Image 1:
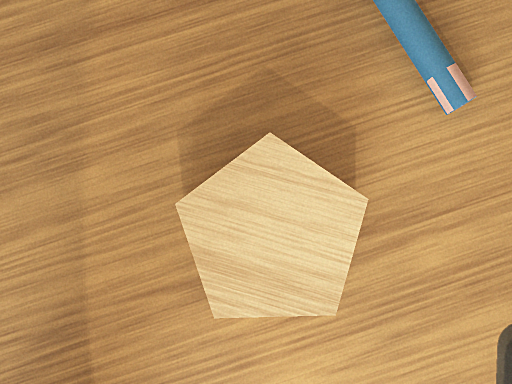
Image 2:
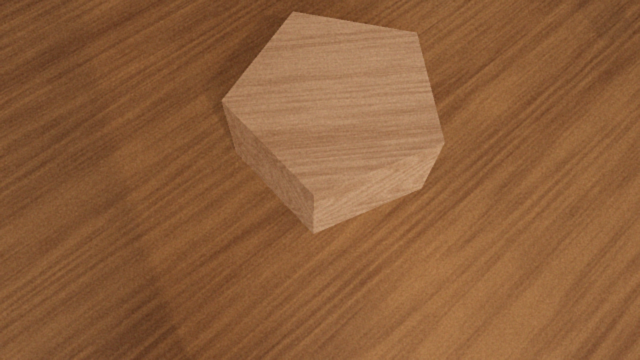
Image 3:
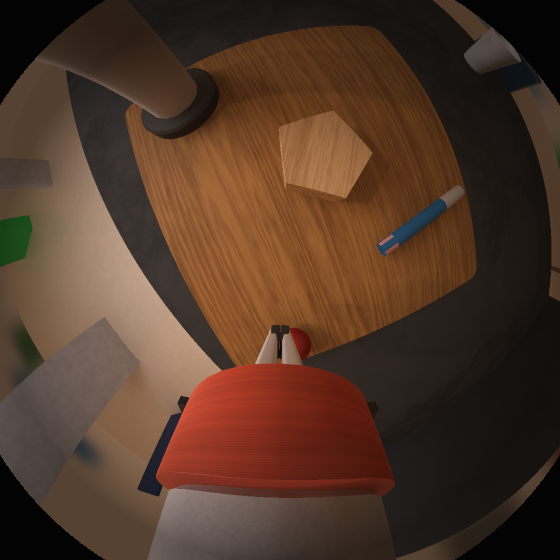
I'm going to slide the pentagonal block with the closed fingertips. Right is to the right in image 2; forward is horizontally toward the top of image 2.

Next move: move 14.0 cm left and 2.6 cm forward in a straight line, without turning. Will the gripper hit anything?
No
